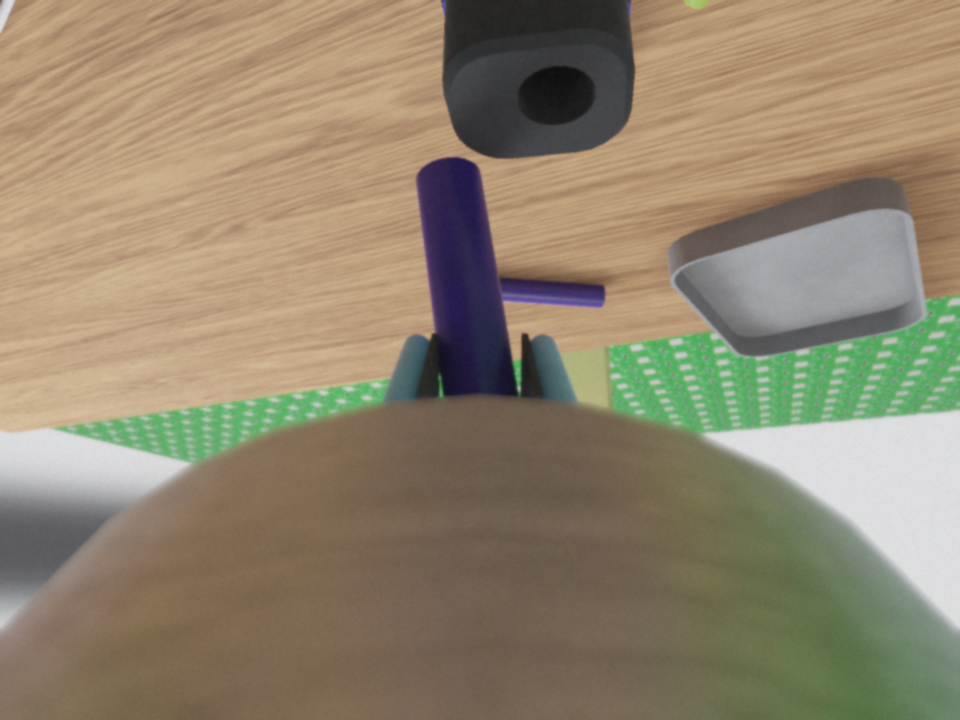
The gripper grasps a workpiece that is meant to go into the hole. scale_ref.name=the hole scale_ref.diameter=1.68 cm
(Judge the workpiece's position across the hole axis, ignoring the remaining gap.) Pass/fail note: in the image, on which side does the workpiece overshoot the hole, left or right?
Left
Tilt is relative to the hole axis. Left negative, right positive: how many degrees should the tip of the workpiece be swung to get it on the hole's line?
8°
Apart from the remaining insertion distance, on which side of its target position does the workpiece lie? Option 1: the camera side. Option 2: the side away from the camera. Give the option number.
2
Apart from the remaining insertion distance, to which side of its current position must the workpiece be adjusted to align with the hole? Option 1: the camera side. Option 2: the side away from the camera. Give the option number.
1
